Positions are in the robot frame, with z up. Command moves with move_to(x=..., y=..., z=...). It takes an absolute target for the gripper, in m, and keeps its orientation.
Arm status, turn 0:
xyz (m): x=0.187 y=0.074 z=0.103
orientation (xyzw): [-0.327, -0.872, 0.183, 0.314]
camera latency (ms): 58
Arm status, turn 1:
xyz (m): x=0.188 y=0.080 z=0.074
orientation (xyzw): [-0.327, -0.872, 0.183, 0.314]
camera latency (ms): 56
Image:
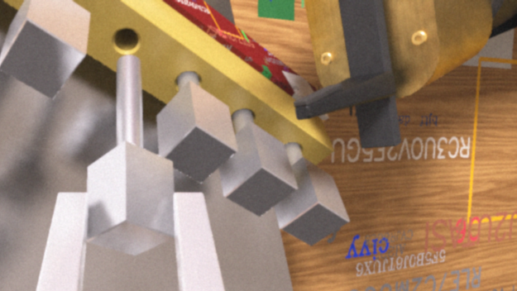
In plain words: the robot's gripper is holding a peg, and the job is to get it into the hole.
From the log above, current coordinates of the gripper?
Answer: x=0.188 y=0.080 z=0.074
